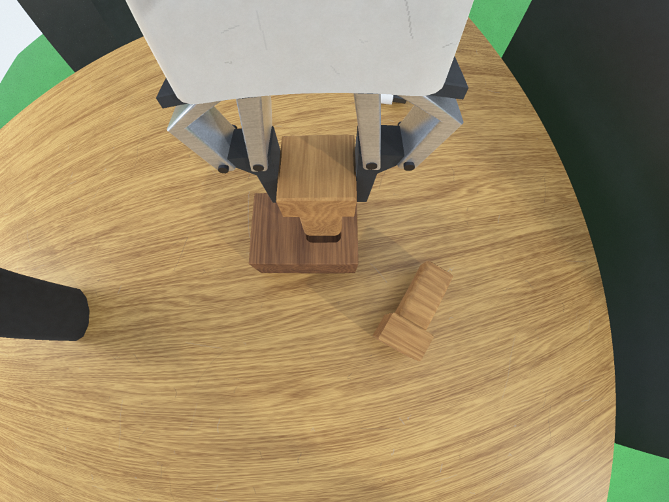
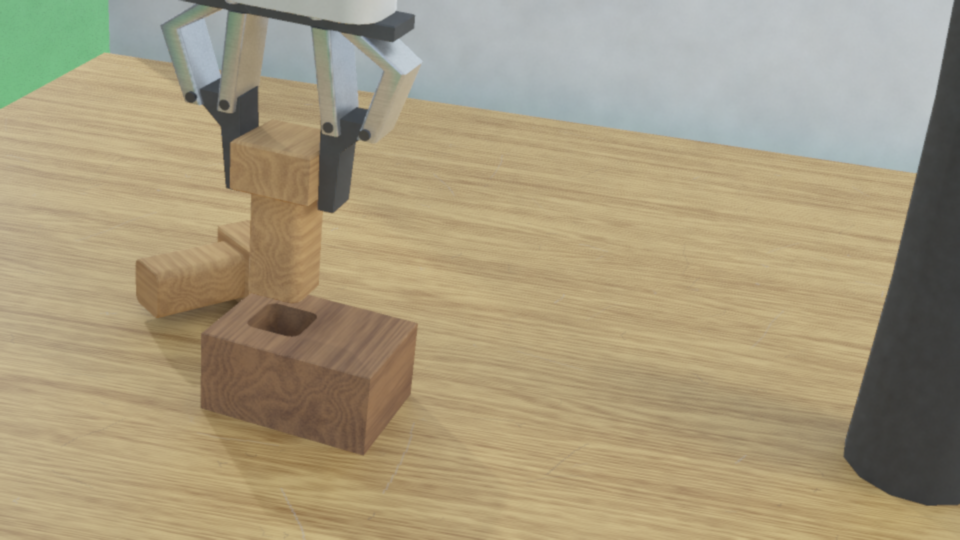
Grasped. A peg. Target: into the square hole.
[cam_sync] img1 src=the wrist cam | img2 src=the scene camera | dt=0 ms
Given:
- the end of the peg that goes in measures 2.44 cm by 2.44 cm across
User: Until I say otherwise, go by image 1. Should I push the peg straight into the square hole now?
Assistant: Yes. It's lined up and straight, so push it straight in.
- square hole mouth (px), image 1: (323,225)
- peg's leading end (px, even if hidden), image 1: (322,218)
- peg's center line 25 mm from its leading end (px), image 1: (321,202)
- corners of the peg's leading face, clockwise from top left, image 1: (305,202), (340,201), (340,234), (304,235)
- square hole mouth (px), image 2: (282,319)
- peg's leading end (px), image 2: (283,287)
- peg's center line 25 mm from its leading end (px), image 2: (286,234)
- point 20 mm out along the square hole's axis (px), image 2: (284,278)
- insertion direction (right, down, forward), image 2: [-0.11, 0.90, 0.42]
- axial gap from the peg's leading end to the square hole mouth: 15 mm
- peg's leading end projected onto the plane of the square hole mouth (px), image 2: (282,319)
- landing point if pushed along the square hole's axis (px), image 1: (323,225)
